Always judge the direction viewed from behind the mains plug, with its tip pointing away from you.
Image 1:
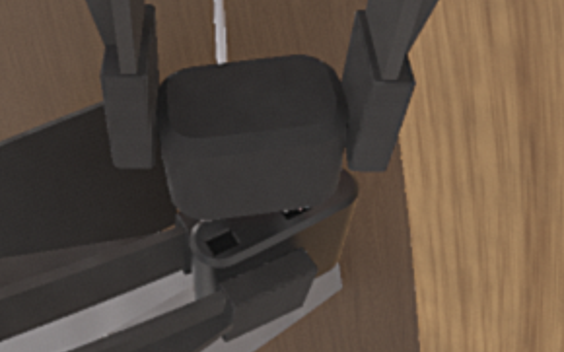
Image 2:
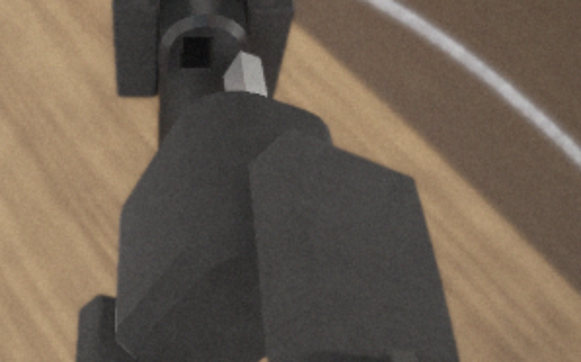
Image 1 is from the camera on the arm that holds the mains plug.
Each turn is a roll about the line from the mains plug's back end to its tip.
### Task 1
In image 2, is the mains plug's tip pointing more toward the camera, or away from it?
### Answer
away
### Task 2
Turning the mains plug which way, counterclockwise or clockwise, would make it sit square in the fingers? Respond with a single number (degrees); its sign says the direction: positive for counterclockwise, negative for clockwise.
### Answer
-7
